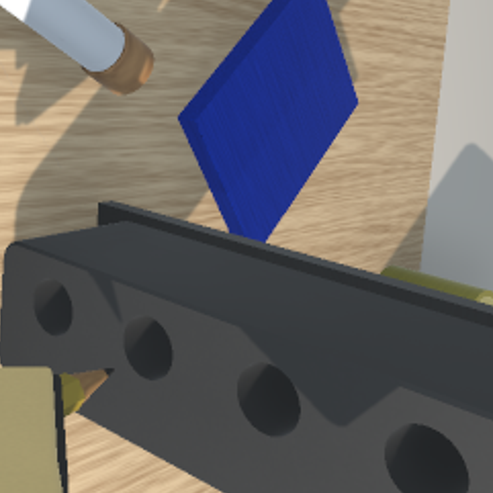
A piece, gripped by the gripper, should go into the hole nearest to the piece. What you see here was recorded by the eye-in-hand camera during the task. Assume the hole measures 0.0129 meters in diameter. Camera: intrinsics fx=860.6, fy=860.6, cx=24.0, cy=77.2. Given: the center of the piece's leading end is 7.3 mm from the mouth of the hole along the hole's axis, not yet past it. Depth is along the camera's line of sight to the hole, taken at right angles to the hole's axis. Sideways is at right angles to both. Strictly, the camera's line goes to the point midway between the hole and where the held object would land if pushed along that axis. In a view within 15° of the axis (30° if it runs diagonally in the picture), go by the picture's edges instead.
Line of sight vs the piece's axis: 47 degrees
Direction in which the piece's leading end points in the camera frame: [0.72, -0.10, 0.69]
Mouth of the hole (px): (147, 347)

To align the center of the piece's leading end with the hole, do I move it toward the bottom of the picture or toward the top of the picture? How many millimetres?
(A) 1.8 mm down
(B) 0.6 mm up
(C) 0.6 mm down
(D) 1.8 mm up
D
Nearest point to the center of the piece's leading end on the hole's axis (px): (123, 355)
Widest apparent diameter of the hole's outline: 67 px
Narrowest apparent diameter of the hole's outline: 46 px

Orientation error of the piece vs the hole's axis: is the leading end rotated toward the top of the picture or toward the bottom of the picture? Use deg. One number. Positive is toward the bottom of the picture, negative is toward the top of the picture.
-6

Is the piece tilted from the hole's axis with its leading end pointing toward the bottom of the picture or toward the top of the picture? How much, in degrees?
Up, 6 degrees
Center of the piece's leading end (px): (112, 369)

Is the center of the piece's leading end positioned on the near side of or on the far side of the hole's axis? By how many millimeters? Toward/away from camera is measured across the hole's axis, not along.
Far side, 3.9 mm

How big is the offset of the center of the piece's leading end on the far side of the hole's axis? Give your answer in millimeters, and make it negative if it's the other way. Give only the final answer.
3.9
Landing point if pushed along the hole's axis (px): (137, 361)
